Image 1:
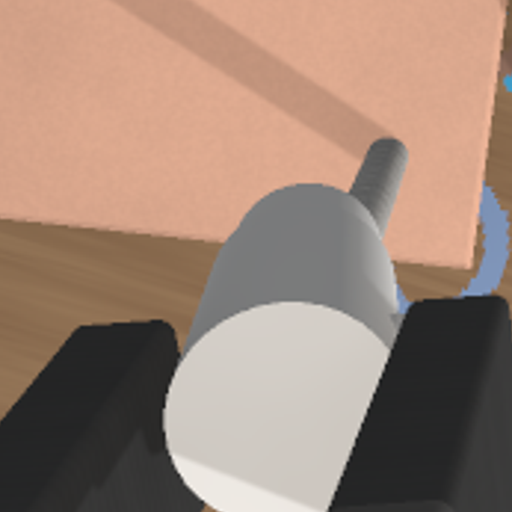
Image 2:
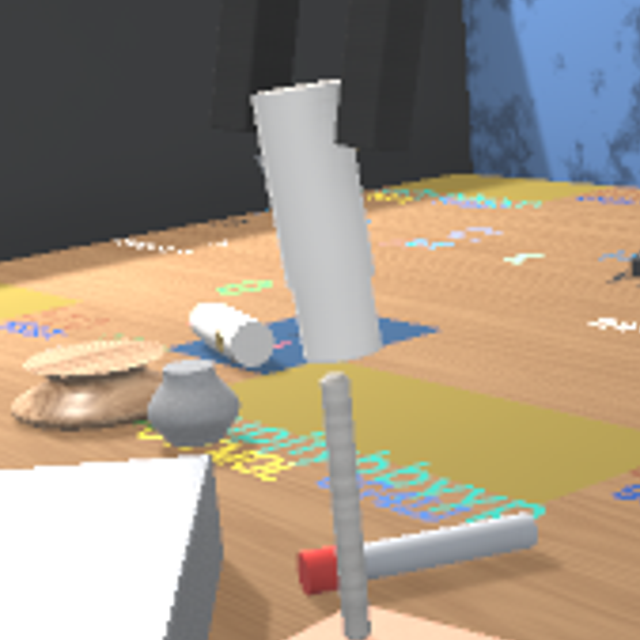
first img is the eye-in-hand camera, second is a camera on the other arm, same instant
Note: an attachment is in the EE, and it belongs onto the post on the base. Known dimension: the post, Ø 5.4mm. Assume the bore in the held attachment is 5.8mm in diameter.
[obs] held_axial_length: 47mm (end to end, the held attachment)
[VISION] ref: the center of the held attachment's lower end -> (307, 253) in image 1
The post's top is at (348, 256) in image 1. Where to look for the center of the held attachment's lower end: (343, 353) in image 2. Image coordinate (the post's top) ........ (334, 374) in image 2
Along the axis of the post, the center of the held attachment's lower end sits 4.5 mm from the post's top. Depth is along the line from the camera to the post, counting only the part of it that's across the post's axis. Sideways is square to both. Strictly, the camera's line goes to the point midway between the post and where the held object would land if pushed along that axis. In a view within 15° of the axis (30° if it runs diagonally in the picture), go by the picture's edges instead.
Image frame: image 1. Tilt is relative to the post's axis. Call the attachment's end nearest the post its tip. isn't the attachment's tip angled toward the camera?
no

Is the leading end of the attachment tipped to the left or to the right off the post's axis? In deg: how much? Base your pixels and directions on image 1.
Left, 5°
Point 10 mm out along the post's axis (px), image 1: (338, 283)
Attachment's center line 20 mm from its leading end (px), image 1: (301, 308)
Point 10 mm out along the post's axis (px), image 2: (329, 321)
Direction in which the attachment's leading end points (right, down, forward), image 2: [0.16, 0.94, 0.30]
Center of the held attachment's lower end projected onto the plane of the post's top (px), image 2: (345, 377)
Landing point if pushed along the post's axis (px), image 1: (313, 242)

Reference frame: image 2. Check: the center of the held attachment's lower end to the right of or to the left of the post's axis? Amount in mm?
Right, 2.0 mm

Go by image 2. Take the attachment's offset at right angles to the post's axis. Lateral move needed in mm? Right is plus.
-2.0 mm
